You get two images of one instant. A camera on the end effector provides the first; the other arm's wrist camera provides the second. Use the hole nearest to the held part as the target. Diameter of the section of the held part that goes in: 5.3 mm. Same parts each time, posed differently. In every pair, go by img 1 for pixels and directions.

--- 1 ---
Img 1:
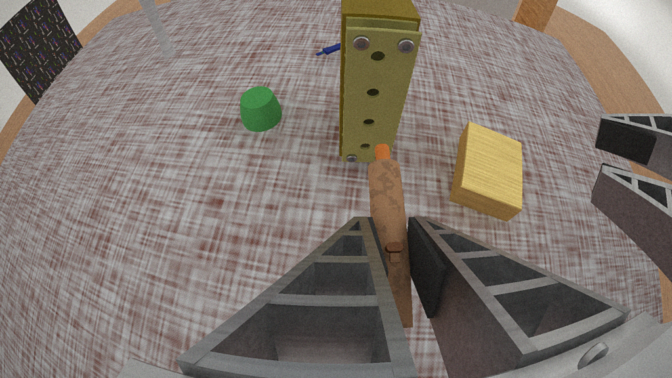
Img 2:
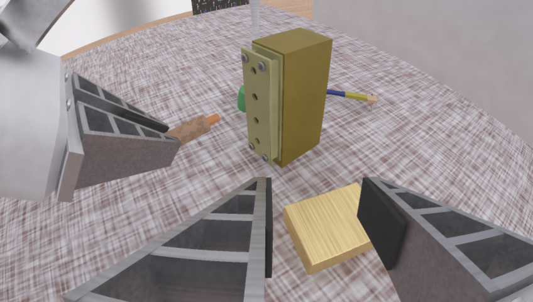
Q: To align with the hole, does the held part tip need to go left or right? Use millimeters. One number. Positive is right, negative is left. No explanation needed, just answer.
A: -1.1
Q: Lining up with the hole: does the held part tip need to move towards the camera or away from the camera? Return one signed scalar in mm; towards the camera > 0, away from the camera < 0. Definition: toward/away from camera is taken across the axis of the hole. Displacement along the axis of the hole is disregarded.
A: 0.9
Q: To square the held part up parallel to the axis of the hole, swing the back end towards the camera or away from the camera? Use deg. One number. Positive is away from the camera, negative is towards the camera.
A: 0.0
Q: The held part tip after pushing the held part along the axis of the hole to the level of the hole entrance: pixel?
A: (375, 94)
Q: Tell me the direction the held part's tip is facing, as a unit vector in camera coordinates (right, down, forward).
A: [0.01, -0.88, 0.47]

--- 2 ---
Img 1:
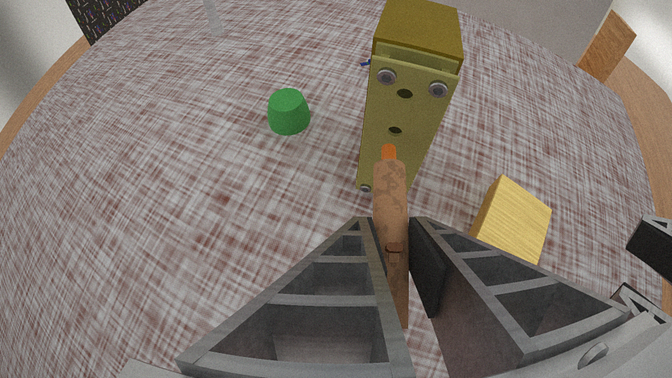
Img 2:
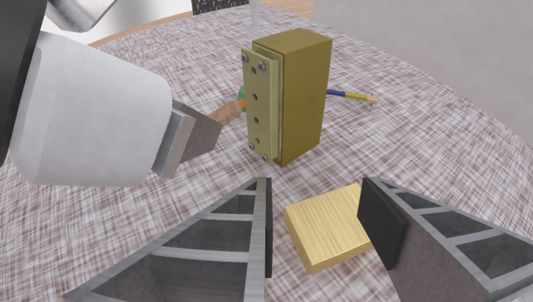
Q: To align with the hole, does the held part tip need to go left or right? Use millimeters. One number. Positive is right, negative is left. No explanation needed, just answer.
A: 1.2
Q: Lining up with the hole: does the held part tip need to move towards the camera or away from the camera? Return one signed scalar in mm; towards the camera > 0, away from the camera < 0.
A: 0.7
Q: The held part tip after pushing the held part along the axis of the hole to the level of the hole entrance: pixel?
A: (391, 132)
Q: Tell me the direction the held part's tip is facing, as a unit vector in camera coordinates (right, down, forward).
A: [0.07, -0.88, 0.47]
